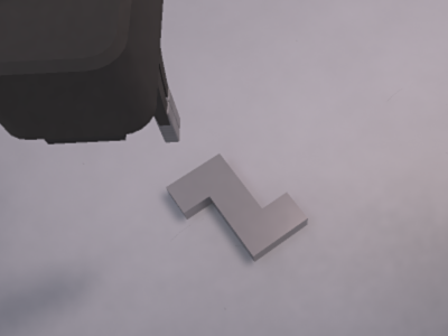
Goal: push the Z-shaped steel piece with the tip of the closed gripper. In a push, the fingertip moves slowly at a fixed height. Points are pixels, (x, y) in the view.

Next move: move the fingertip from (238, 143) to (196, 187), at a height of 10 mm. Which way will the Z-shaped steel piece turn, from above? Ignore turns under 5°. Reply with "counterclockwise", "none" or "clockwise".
counterclockwise
